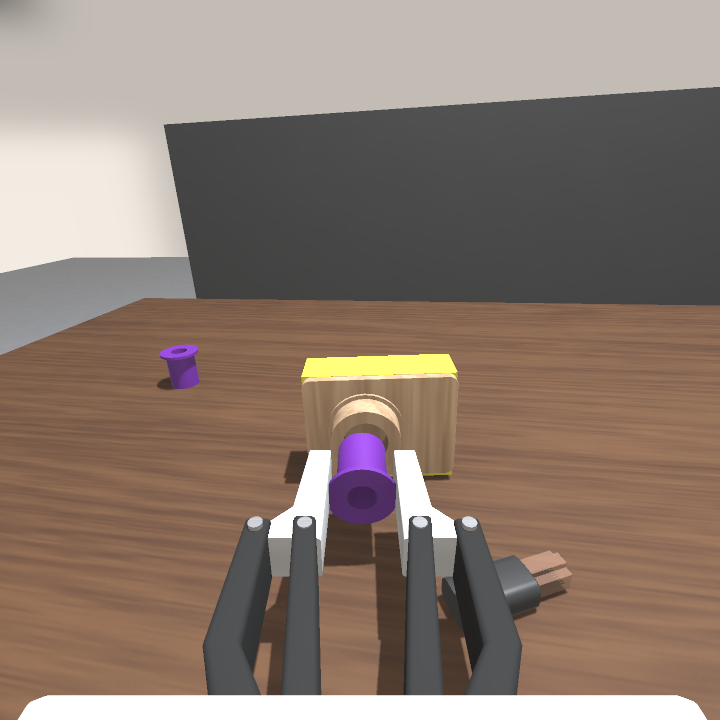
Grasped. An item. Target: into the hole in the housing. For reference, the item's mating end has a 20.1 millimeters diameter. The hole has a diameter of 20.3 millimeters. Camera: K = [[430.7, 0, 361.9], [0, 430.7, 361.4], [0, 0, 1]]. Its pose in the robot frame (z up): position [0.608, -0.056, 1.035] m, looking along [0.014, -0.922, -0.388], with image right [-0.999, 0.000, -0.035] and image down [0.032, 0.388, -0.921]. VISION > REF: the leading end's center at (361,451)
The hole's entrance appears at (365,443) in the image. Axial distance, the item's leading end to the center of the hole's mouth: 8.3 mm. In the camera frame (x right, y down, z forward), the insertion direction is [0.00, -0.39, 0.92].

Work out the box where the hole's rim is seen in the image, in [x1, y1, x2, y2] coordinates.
[343, 423, 388, 461]
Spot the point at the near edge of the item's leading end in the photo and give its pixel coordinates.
(361,432)
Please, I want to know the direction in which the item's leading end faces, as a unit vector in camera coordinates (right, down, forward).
[-0.01, -0.45, 0.89]
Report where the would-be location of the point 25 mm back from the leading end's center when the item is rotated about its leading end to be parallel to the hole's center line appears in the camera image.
(361,490)
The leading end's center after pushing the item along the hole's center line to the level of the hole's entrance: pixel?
(361,441)
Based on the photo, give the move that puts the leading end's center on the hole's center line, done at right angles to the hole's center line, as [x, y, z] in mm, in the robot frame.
[-1.8, 0.0, -1.2]
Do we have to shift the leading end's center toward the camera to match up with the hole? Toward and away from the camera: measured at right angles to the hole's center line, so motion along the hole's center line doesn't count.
no
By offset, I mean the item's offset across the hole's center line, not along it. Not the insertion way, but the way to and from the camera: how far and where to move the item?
1.1 mm farther from the camera
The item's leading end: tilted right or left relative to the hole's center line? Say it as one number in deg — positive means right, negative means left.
-0.3
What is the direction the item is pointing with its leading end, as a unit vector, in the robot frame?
[0.00, -1.00, 0.07]
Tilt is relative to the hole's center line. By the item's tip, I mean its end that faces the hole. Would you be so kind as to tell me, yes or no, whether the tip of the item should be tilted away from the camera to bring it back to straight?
Yes
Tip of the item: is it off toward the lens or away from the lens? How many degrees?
Toward the lens, 3.8°
